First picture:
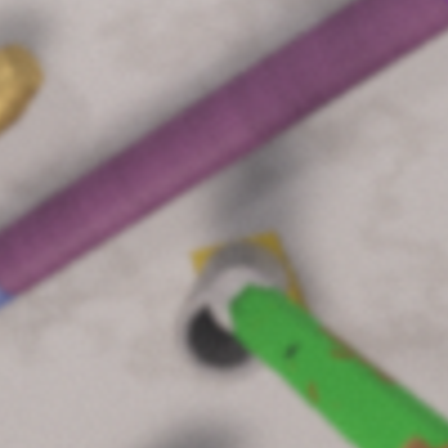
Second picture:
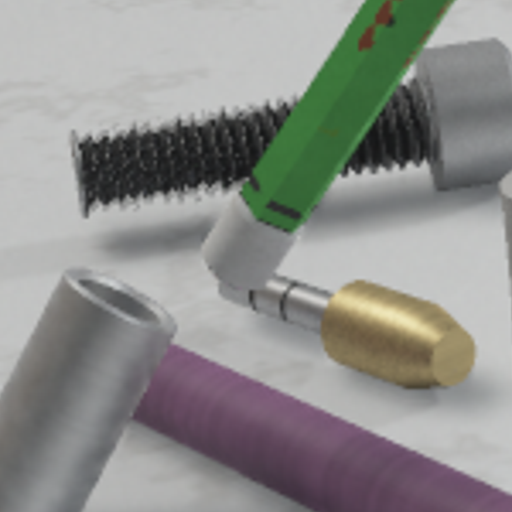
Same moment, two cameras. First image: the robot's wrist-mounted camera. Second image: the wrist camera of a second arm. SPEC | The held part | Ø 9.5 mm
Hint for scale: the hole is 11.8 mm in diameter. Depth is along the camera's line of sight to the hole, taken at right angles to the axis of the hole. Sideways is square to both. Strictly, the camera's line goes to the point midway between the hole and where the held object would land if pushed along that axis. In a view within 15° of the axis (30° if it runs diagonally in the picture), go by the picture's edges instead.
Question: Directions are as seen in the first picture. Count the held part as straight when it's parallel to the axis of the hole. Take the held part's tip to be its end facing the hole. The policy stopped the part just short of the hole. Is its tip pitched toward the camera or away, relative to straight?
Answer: Its tip is pitched away from the camera.
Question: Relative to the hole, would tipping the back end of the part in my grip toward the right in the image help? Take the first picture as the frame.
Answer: No
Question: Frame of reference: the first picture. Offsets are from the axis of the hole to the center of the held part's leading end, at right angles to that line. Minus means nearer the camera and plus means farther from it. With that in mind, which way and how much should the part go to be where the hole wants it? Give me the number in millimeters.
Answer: +11.0 mm
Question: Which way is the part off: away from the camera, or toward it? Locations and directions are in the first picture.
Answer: toward
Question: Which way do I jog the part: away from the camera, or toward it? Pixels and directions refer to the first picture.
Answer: away
